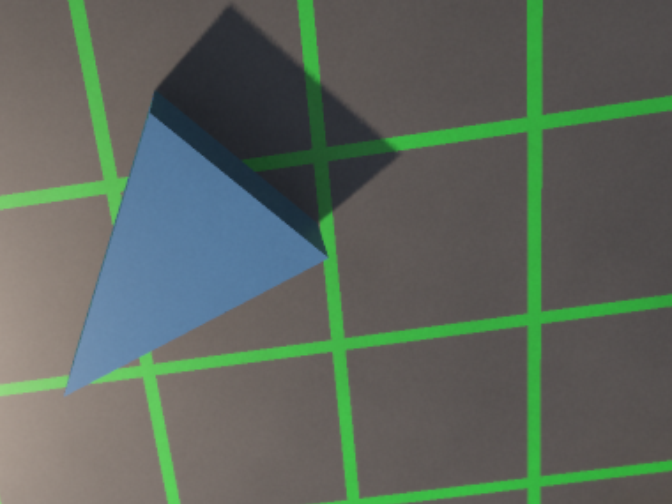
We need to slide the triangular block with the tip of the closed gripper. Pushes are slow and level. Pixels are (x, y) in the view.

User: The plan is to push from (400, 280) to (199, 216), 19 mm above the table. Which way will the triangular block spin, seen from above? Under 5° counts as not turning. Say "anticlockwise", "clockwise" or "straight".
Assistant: anticlockwise
